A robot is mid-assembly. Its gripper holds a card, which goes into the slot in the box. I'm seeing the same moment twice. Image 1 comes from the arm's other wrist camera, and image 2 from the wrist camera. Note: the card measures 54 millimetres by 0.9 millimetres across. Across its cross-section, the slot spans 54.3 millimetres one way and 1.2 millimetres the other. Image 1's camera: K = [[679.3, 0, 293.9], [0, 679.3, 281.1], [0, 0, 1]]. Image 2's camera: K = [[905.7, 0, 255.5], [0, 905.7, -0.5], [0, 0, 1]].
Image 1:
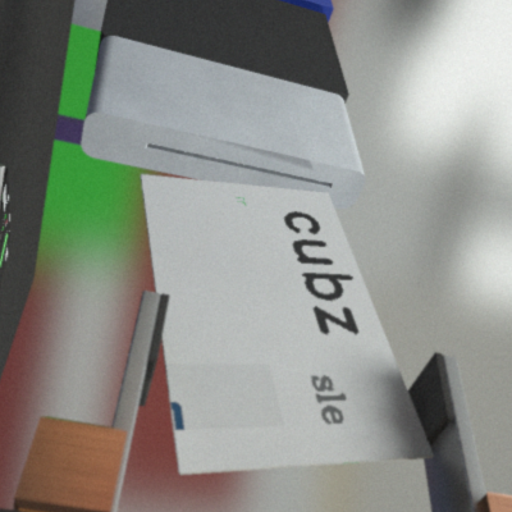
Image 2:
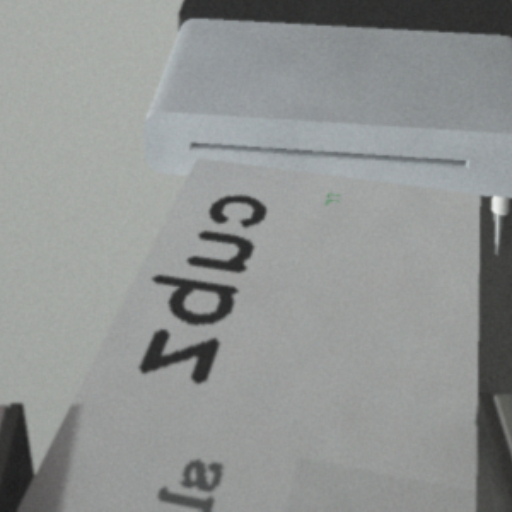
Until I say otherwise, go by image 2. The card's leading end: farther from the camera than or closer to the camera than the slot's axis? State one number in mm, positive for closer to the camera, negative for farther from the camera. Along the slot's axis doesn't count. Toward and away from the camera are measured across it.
+0.6
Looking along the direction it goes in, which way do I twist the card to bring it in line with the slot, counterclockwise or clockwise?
Twist it 2° clockwise.
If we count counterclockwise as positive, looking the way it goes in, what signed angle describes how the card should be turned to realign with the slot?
-2°
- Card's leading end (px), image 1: (239, 184)
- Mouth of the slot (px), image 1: (242, 166)
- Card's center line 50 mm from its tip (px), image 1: (277, 323)
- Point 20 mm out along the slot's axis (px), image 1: (246, 212)
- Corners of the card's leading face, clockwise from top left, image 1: (146, 174), (323, 192), (322, 194), (145, 176)
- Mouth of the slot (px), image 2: (327, 155)
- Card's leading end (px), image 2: (333, 176)
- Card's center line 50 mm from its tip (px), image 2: (280, 381)
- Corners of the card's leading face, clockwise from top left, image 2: (204, 158), (472, 192), (471, 196), (204, 162)
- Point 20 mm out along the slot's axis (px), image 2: (325, 219)
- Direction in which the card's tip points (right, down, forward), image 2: [0.23, -0.40, 0.89]
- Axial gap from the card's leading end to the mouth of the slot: 8.0 mm
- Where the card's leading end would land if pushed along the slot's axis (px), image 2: (334, 153)
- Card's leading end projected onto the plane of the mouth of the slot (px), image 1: (238, 167)
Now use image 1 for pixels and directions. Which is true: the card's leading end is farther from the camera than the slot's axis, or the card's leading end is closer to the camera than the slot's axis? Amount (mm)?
Farther, 0.2 mm
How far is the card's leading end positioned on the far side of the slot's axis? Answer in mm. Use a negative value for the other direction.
+0.2
